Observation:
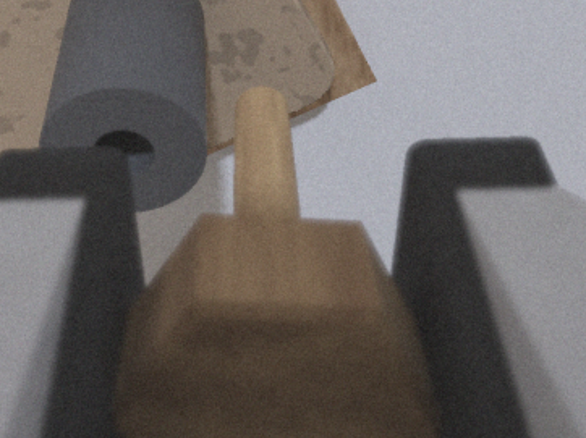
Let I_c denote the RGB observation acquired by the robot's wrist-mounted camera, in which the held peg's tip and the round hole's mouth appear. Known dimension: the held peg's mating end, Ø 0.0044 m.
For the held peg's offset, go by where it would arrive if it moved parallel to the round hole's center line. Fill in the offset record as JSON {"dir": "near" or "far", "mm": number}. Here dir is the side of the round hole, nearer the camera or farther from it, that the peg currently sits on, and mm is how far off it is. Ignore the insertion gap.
{"dir": "near", "mm": 5}

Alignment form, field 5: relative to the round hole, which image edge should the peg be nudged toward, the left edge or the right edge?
Left edge

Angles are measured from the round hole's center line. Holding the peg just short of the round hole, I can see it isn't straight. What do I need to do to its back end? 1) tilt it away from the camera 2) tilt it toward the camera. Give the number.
1

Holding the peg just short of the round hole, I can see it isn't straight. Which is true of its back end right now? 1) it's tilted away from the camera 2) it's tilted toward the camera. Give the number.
2

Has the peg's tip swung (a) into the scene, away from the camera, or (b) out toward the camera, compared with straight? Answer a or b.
a

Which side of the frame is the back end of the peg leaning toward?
Left
